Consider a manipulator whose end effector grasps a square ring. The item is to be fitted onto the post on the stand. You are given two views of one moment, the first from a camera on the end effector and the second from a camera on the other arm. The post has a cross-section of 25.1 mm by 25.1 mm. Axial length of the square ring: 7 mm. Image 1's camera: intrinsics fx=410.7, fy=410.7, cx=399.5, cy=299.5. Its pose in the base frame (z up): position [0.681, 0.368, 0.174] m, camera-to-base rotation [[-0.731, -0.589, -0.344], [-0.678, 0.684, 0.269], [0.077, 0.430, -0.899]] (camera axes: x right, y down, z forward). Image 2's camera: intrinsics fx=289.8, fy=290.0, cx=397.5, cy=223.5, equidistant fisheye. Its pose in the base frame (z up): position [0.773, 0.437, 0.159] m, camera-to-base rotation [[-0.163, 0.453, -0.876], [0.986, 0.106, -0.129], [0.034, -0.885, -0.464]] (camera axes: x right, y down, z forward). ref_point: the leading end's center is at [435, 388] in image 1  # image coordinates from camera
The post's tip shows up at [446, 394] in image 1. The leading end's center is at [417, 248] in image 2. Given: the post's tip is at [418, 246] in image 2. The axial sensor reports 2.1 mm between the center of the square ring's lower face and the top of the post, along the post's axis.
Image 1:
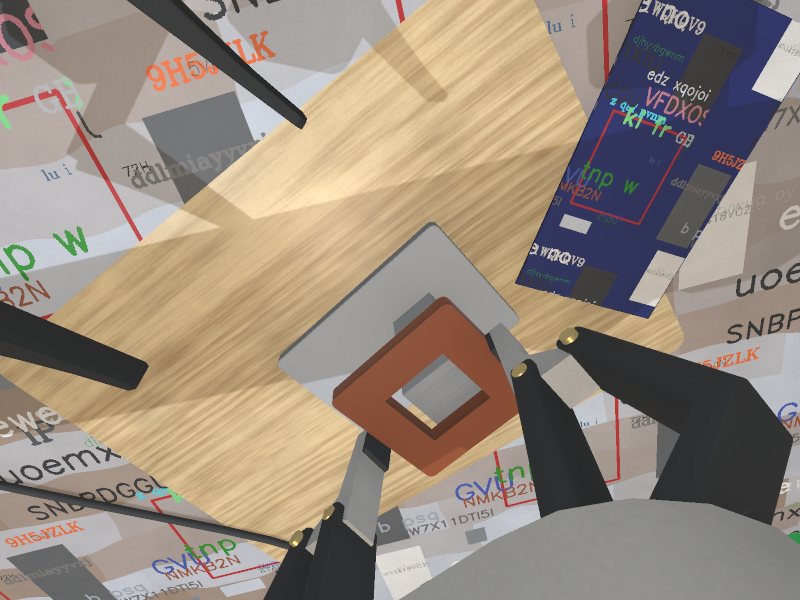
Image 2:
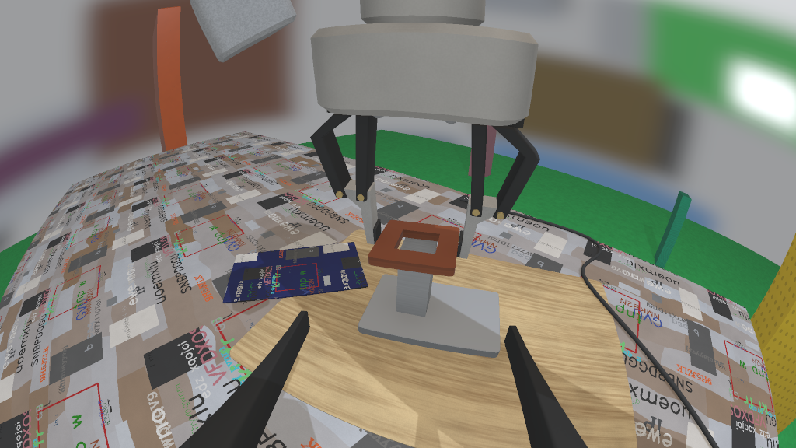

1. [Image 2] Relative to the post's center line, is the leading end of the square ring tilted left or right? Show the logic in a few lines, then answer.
Leading end at [417, 248]
10 mm back along its center line: [418, 236]
If it were straight, that would be at [418, 236]
The difference has a component of 0.4 px left
At about 1.41 px/mm, that's 0.4 / 1.41 = 0.3 mm
Its tail end leans asin(0.3 / 10) = 2° that way, so its leading end points right
Final answer: Right
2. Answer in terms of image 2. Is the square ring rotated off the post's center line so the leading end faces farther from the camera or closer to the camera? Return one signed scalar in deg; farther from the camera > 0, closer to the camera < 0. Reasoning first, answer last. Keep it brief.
If it were straight, the square ring would be seen about 58° from end-on
It's seen about 58° from end-on
Its tail end leans 58 - 58 = 0°
Final answer: 0
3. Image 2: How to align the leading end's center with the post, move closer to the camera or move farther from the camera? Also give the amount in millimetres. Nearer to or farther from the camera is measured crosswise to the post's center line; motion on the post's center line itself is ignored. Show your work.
Image 2: leading end at [417, 248], post at [418, 246]
Image 1: leading end at [435, 388], post at [446, 394]
Let g be the gap along the axis, d the offset away from image 2's camera, and s the offset to the right in image 2
s ≈ -0.6 mm
In image 2 it looks -1.9 mm out along the axis: 0.85 g + 0.53 d = -1.9
In image 1 it looks -3.6 mm across the axis (right is positive): 0.58 d - 0.82 s = -3.6
Solving: g = 2.2 mm, d = -7.1 mm
Final answer: Farther, 7.1 mm
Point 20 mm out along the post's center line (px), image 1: [456, 430]
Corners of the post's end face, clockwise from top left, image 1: [402, 395], [451, 357], [490, 394], [442, 428]
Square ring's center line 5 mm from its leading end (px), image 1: [437, 396]
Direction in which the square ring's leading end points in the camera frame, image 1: [-0.10, -0.42, 0.90]
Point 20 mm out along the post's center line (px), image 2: [420, 222]
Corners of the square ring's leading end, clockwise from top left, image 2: [389, 226], [459, 234], [454, 277], [367, 265]
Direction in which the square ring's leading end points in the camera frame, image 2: [-0.01, 0.89, 0.45]
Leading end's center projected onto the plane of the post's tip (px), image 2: [417, 251]
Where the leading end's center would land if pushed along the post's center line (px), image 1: [434, 385]
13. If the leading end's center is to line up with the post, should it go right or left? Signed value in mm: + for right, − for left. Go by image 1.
3.7
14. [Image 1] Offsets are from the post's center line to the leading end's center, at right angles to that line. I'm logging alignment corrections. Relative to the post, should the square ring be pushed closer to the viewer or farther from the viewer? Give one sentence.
It should be pushed farther from the viewer.
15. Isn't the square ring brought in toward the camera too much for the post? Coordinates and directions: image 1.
Yes
